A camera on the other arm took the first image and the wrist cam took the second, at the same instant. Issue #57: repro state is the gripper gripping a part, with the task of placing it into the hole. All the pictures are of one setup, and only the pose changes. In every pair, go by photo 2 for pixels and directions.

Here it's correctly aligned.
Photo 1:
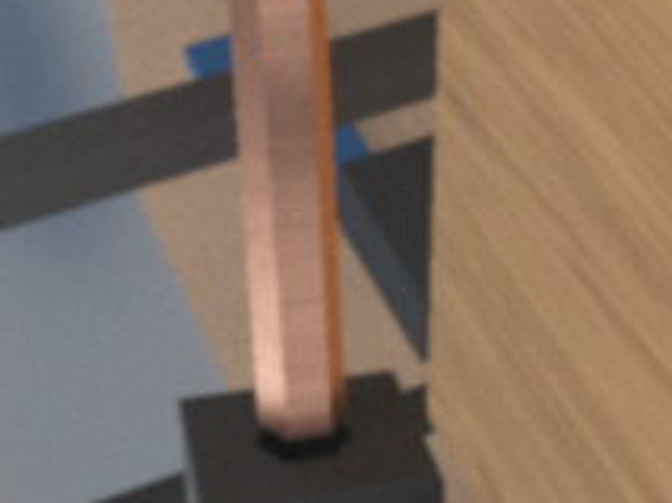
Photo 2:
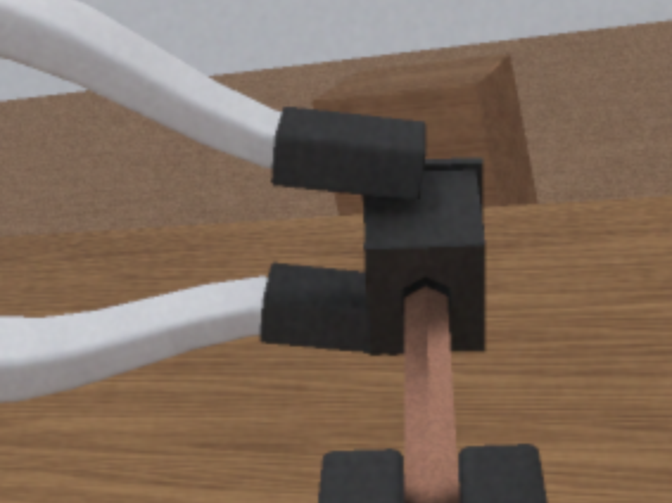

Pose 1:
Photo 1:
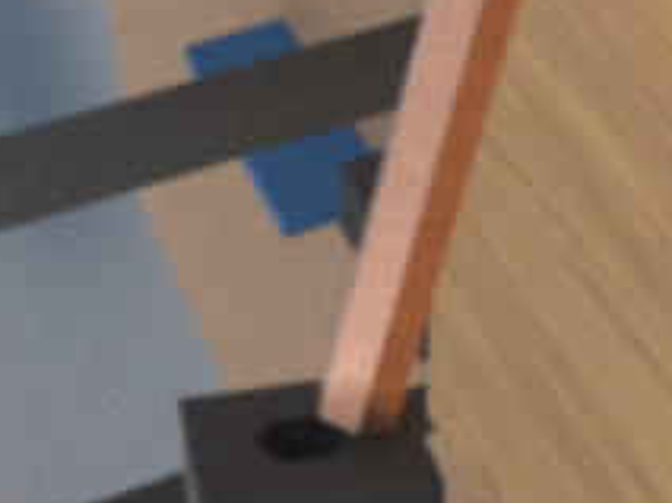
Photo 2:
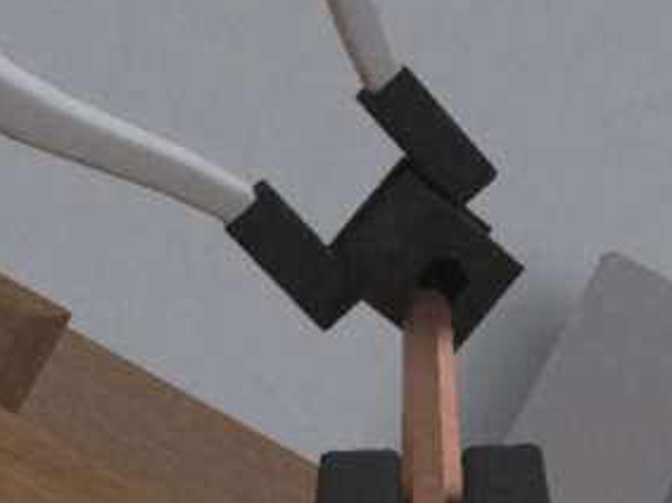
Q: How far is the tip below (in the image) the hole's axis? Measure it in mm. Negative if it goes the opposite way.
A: +3.8
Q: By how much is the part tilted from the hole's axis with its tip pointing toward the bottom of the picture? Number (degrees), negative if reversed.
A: -14
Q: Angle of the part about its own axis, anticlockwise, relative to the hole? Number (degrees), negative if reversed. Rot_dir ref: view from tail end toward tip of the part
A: +20
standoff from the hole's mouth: 1.4 mm

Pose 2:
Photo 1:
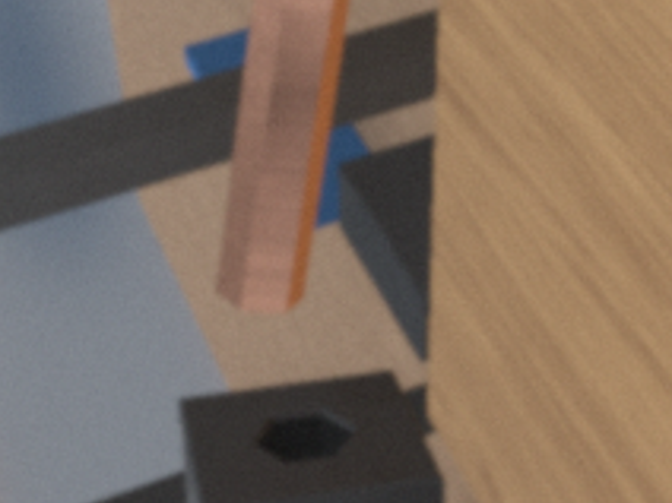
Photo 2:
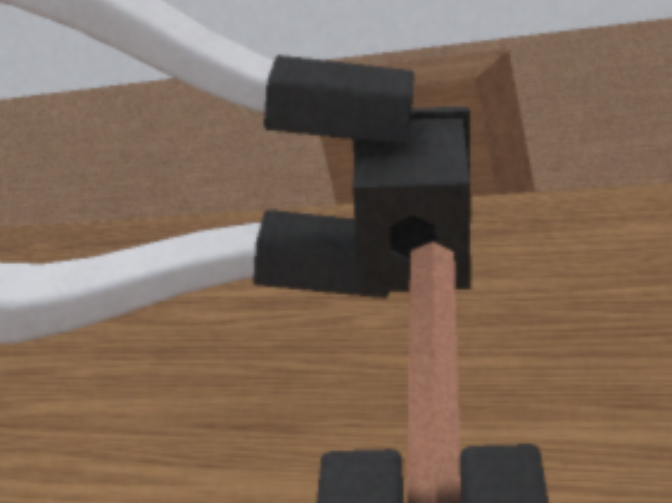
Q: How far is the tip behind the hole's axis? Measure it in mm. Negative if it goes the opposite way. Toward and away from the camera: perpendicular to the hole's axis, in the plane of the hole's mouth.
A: -2.9
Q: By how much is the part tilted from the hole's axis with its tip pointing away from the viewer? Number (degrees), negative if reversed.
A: -11
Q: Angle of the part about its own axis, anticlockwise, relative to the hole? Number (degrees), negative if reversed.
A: -3
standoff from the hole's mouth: 13.6 mm

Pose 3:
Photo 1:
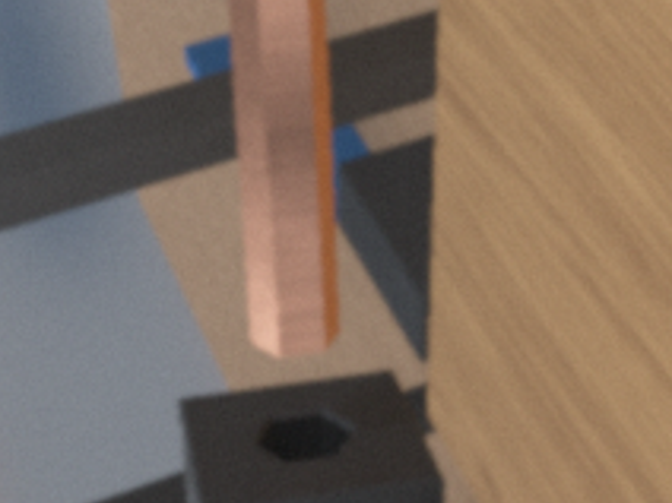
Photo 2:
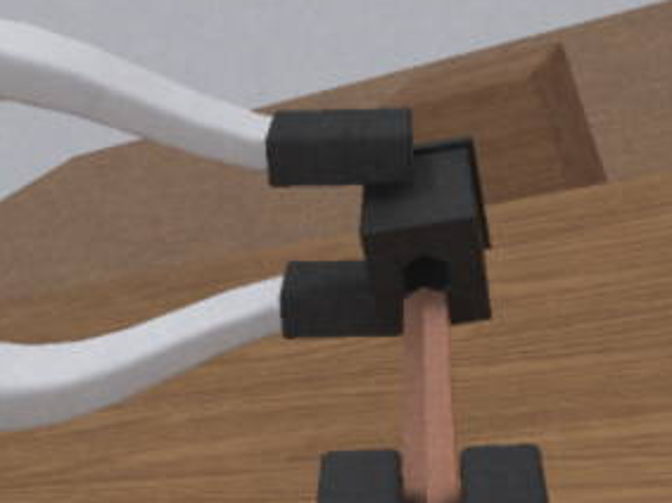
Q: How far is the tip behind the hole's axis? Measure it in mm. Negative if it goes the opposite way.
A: -0.2
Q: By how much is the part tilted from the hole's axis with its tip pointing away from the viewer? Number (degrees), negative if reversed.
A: 0
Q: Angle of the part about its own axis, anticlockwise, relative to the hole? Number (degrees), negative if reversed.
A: 0
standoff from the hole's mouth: 10.5 mm
